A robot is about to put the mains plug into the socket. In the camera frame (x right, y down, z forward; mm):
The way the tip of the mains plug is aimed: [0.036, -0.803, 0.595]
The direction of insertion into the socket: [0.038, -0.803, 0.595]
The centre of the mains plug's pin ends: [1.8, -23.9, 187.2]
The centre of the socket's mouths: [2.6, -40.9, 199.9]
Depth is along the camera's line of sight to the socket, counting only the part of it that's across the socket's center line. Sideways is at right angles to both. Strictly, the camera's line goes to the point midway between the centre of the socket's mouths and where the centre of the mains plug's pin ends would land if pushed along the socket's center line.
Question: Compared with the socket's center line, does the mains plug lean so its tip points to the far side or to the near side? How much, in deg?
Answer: 0 degrees

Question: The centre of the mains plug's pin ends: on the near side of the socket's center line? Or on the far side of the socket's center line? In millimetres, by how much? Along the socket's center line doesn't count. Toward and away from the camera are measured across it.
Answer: Near side, 0.1 mm

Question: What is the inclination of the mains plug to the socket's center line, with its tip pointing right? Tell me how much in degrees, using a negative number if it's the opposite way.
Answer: 0
